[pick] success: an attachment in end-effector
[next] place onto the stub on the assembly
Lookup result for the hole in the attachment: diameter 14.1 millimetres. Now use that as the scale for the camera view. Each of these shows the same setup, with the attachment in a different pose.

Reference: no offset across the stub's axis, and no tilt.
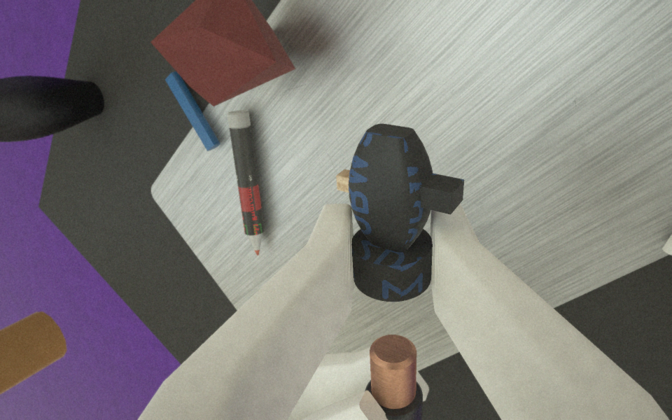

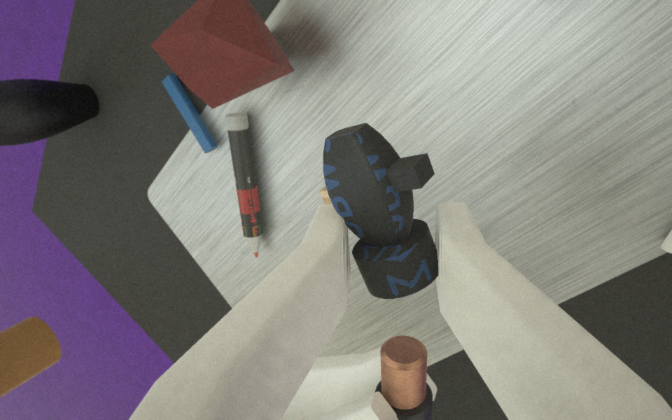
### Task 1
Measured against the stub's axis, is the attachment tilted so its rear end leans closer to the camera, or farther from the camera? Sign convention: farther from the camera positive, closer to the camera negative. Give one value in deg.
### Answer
7
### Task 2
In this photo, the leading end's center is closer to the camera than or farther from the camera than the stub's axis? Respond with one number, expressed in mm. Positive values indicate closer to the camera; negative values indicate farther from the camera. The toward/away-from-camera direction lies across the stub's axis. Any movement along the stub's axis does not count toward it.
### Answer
1.8
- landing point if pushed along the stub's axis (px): [404, 353]
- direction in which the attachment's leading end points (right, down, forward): [0.38, 0.87, 0.32]

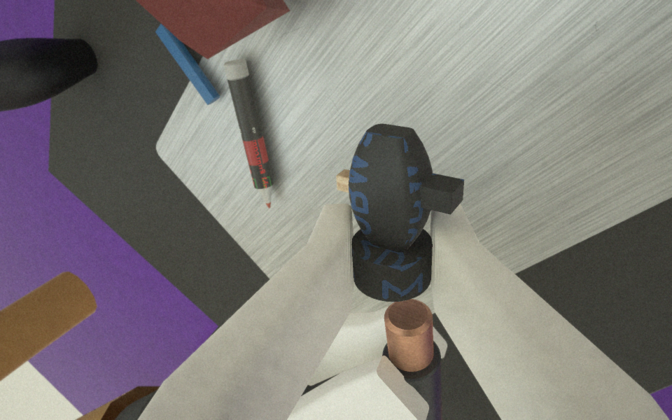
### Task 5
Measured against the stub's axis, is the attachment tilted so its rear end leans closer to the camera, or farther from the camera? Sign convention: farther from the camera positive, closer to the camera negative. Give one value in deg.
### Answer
8
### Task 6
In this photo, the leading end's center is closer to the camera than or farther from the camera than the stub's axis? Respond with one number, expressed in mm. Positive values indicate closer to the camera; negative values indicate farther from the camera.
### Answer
0.4
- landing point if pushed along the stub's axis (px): [396, 315]
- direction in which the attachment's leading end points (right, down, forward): [0.07, 0.86, 0.50]

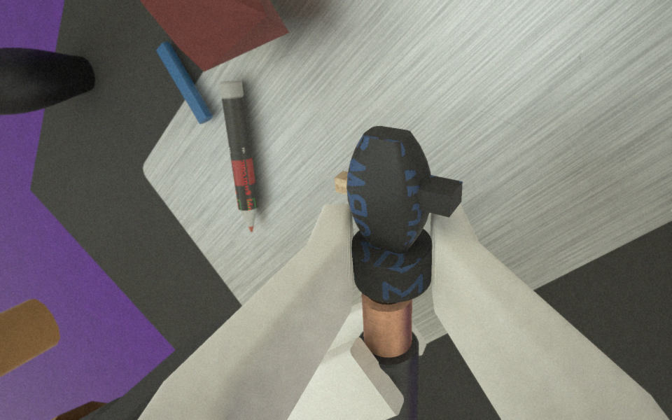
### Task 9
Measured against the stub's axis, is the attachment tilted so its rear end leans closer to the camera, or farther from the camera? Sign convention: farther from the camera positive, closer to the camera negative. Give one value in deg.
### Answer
-2
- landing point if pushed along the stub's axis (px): [392, 290]
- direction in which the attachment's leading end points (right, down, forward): [0.09, 0.85, 0.53]

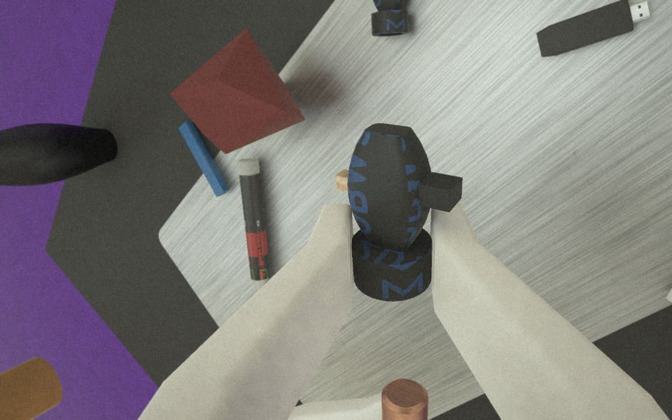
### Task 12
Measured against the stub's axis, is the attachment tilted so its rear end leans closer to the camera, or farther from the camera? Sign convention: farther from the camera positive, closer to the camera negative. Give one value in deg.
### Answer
-5
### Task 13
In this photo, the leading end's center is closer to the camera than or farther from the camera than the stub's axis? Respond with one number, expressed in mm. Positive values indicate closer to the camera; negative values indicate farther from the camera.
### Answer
-1.2
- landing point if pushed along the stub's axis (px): [393, 389]
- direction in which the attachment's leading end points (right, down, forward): [0.08, 0.87, 0.48]

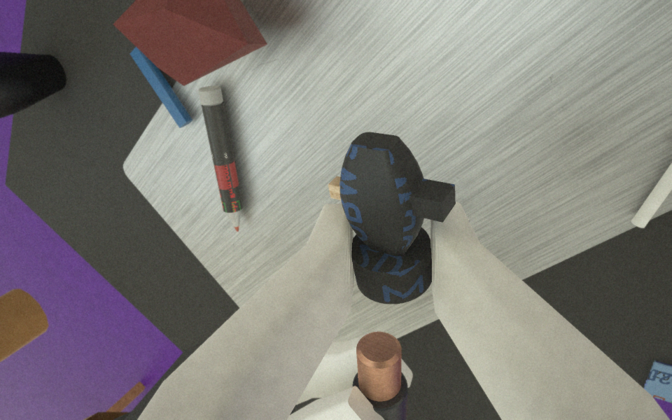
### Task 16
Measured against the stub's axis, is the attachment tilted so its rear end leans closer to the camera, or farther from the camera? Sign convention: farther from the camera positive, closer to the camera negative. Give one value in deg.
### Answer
0
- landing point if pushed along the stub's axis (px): [394, 346]
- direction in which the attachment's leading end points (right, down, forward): [0.17, 0.80, 0.58]
